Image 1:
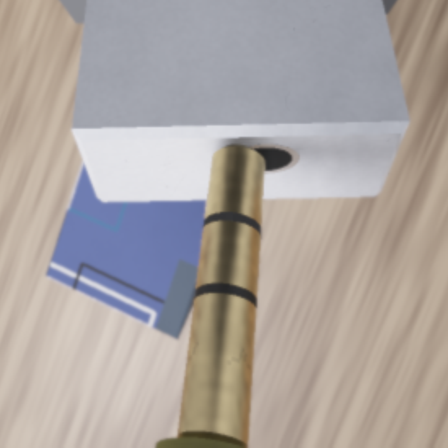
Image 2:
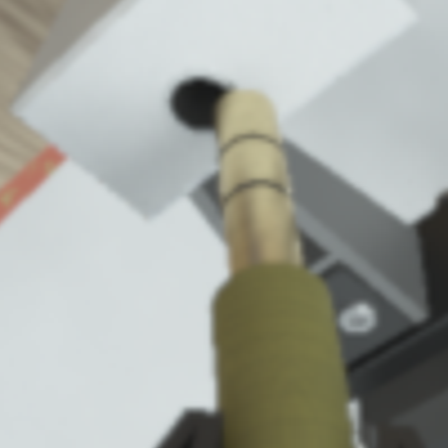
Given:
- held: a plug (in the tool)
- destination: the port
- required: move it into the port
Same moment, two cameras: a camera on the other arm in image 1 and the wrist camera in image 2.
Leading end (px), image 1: (239, 154)
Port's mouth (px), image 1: (264, 159)
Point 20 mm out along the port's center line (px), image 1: (278, 341)
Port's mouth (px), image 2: (202, 104)
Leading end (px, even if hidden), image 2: (245, 110)
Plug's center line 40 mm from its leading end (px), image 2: (281, 398)
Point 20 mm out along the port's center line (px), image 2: (169, 223)
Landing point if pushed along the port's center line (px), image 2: (245, 106)
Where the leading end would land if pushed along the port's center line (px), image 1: (238, 148)
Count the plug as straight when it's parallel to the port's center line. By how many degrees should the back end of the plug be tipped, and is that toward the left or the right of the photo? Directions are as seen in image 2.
10°, toward the left.
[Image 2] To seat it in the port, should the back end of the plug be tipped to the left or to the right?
left
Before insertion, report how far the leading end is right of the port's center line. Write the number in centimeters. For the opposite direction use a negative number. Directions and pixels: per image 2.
0.44
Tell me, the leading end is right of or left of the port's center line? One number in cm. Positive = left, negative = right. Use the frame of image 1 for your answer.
0.30
